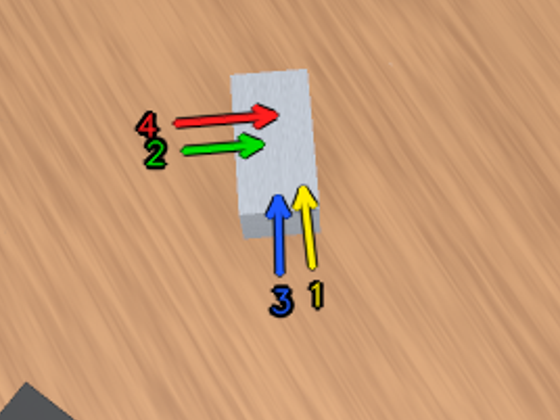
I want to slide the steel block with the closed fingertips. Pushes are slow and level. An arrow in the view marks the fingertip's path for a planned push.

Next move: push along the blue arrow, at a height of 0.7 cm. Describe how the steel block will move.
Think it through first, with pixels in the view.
The push goes from (279, 272) to (277, 198).
In the view, it goes mostly up.
The center of mass is at (275, 154). Projected to the push's height, it's at (276, 162).
The push's line passes through the center of mass.
Pushing up, through the center of mass, slides it with almost no turn.
Answer: It slides along with almost no turn.
